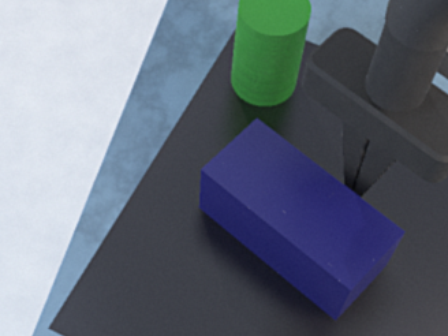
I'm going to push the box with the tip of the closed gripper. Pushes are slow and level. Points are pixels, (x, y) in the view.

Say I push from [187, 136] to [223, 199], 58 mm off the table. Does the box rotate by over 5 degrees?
Yes
